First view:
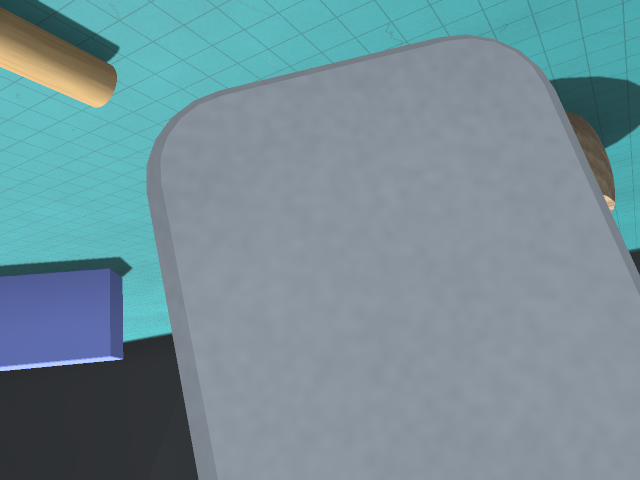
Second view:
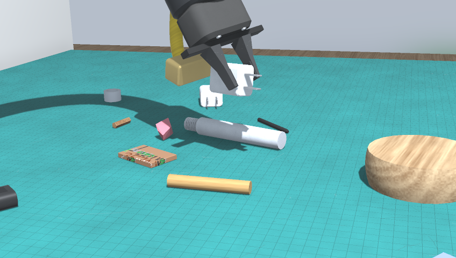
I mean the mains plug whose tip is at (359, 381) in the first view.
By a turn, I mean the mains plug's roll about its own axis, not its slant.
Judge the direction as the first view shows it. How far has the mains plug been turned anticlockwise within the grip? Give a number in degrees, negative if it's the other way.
16

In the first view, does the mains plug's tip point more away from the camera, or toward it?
Away

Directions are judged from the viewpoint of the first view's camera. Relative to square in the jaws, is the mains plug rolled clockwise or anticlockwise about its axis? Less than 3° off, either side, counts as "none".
Anticlockwise

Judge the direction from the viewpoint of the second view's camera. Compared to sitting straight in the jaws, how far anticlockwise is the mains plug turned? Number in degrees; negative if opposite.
-16

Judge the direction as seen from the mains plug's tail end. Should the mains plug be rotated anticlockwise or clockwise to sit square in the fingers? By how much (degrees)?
16° clockwise
